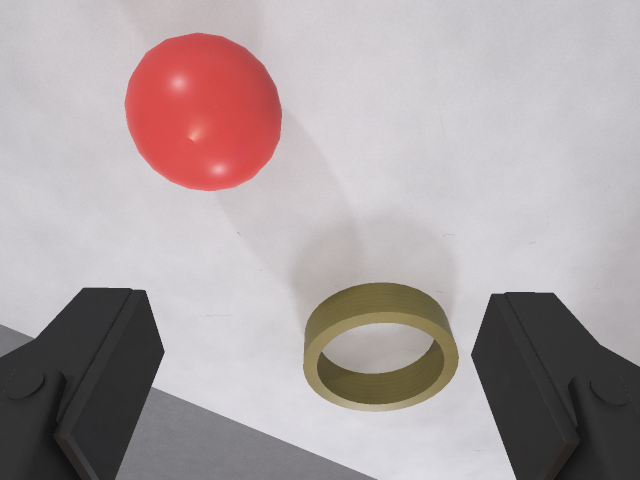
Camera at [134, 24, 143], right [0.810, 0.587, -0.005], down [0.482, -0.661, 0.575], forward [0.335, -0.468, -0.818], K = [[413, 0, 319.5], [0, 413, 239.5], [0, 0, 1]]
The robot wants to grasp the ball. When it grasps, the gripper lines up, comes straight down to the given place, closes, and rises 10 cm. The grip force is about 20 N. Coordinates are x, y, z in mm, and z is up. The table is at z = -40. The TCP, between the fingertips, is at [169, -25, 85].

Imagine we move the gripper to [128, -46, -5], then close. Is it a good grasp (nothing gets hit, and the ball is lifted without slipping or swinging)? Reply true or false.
true

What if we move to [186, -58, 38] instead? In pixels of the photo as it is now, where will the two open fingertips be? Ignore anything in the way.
[210, 293] and [397, 295]

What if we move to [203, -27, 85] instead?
[293, 388] and [573, 391]

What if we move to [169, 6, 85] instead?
[233, 213] and [625, 218]

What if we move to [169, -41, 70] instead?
[150, 312] and [411, 315]
